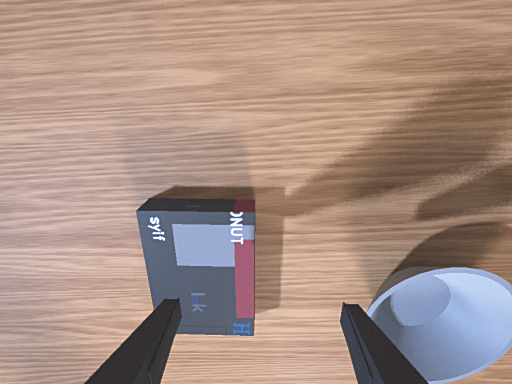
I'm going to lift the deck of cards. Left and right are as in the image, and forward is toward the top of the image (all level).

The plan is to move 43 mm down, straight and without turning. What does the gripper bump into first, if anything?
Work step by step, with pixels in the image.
Path of the gripper's tip: [260, 309] to [261, 255]
Height above the table: 56 mm to 13 mm
After 38 mm, a finger hits the deck of cards at [199, 267].
Answer: The deck of cards
